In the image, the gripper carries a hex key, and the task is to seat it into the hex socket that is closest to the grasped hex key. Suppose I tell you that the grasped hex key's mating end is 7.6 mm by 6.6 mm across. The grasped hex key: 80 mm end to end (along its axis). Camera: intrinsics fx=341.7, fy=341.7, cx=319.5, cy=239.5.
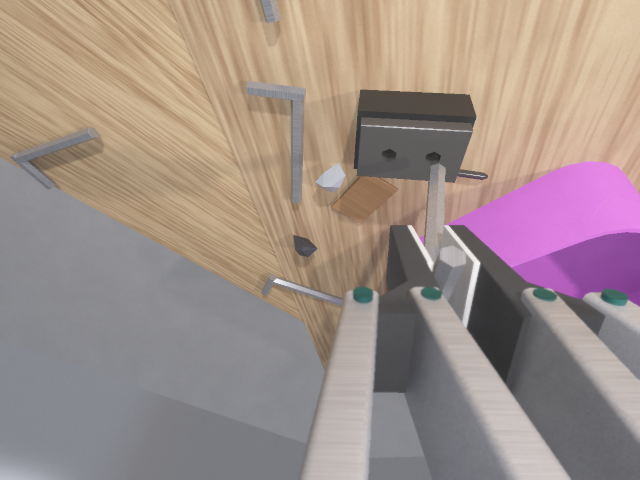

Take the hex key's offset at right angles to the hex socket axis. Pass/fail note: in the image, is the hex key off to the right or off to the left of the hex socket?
Off to the right
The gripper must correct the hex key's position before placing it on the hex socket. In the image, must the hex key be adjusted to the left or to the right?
To the left
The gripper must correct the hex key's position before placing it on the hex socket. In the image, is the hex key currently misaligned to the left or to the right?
To the right
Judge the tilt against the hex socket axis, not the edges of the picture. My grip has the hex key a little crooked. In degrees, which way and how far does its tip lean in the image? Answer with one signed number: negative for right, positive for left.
-6°
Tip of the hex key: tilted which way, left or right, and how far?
6° to the right
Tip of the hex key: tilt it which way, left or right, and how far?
6° to the left
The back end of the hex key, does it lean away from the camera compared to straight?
No
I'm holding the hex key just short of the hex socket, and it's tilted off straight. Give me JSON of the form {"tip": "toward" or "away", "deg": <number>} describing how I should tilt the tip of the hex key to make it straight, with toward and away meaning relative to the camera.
{"tip": "toward", "deg": 3}
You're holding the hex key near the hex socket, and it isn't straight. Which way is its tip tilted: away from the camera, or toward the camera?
away
